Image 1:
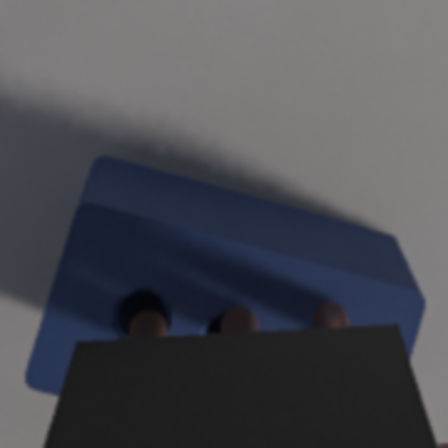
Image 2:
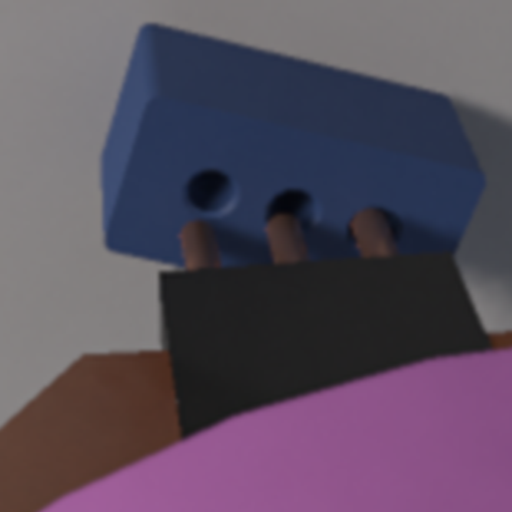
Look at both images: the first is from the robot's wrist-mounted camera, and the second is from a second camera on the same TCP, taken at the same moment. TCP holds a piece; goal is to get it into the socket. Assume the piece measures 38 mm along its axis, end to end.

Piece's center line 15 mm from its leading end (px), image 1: x=239, y=401
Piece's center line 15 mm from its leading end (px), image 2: x=306, y=316
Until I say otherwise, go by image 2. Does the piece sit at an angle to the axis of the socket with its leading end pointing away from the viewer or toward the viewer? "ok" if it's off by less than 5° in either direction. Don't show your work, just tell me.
ok
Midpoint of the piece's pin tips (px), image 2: x=283, y=228
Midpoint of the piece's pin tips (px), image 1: x=239, y=324
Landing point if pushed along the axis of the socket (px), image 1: x=239, y=322
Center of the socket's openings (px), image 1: x=228, y=339
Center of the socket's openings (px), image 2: x=293, y=212
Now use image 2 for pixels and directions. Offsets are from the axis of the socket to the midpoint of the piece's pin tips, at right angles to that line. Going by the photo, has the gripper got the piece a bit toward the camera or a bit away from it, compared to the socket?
A bit away from the camera, 1 mm.
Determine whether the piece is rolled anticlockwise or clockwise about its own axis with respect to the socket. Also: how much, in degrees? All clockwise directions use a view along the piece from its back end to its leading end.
18° anticlockwise
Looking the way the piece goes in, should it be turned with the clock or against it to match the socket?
With it
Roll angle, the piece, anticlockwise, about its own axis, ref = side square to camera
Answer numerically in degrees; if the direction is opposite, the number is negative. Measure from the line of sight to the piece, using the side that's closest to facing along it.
-13
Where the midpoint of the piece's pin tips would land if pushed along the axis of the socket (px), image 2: x=282, y=226
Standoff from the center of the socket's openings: 0 mm
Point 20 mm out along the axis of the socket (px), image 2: x=321, y=332
